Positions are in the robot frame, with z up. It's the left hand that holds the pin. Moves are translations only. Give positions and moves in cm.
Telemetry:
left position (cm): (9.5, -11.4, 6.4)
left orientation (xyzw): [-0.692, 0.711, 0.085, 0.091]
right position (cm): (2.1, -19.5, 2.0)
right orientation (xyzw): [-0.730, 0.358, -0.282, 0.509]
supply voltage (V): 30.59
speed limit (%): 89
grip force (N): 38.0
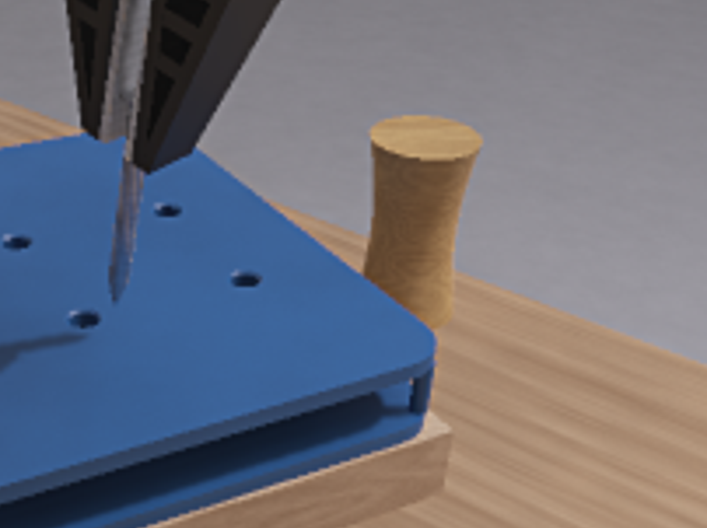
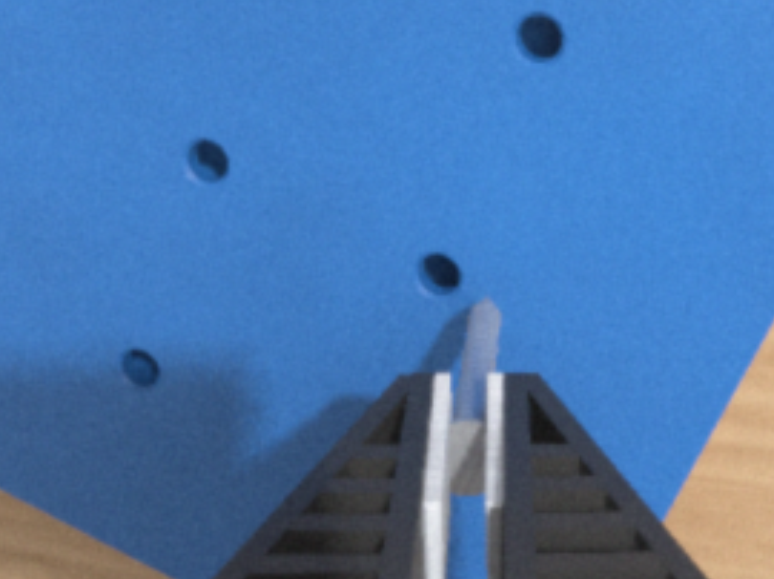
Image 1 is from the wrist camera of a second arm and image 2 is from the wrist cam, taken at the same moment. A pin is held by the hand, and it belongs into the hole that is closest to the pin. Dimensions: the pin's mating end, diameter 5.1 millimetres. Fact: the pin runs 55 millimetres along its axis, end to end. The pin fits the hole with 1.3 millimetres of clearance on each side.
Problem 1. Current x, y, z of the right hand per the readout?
(2.1, -19.5, 2.0)
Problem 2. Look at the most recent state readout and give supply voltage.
30.59 V
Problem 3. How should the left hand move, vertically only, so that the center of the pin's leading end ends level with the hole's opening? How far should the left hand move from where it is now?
(0.0, 0.0, -0.8)
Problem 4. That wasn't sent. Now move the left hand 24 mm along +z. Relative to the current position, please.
(0.0, 0.0, 2.4)
